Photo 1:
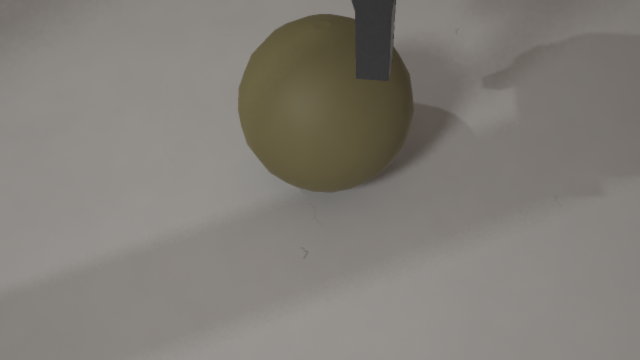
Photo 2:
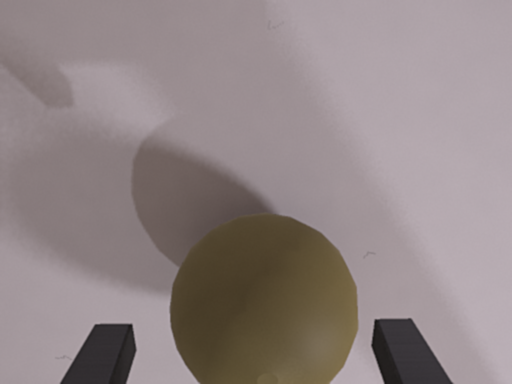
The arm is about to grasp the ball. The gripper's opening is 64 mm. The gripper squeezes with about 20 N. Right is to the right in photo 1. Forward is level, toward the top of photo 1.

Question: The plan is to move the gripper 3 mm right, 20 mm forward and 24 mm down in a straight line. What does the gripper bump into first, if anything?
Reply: The ball
